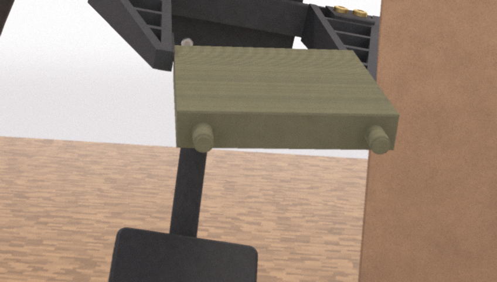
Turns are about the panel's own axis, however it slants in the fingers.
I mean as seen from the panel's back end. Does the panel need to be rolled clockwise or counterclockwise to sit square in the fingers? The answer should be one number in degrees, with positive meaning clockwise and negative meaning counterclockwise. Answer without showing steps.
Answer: -8.4
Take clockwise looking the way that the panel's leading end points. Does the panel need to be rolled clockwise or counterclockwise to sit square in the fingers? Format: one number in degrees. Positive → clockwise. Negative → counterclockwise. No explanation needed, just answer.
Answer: -8.4
